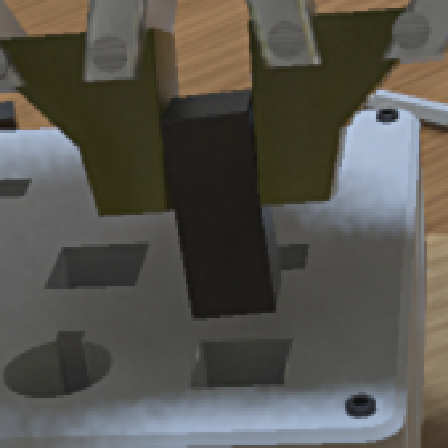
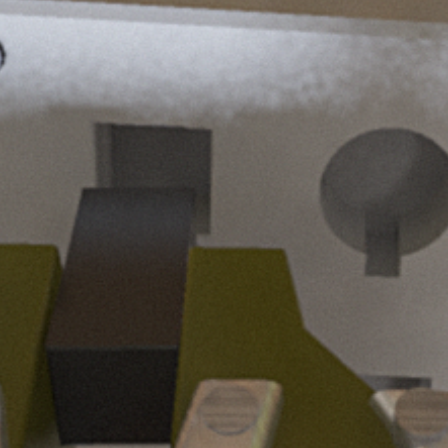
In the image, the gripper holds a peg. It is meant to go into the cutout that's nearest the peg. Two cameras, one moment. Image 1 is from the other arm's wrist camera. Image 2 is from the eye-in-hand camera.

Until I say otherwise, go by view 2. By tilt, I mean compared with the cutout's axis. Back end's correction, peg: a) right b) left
b
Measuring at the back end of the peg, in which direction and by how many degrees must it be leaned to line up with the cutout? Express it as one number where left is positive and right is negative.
+4°
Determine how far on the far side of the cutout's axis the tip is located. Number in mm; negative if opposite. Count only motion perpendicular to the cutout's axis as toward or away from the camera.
+2.4
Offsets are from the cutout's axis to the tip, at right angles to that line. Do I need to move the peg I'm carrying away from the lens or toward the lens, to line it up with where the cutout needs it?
I need to move it toward the lens.
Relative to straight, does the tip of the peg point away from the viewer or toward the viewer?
toward
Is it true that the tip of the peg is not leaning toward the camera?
No
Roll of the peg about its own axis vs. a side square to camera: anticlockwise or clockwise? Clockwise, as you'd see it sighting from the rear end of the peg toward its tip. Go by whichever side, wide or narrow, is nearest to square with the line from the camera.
Anticlockwise
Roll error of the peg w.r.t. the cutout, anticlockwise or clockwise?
Anticlockwise
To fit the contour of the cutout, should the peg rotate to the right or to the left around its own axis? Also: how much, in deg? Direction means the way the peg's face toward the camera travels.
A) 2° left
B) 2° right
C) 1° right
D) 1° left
B
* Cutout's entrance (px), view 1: (241, 361)
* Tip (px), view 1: (238, 300)
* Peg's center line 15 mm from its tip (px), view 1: (221, 194)
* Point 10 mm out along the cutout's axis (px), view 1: (233, 296)
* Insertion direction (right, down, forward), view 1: [0.10, 0.84, 0.54]
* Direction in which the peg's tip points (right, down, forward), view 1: [0.13, 0.89, 0.44]
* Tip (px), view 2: (142, 233)
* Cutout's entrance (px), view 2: (153, 181)
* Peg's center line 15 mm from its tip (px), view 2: (129, 318)
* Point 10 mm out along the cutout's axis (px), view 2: (141, 220)
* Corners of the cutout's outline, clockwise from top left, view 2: (93, 123), (211, 130), (210, 236), (97, 230)
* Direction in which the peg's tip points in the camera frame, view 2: [-0.03, -0.61, 0.79]
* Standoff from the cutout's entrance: 8.1 mm
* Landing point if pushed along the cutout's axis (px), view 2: (151, 201)
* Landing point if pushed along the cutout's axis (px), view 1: (244, 352)
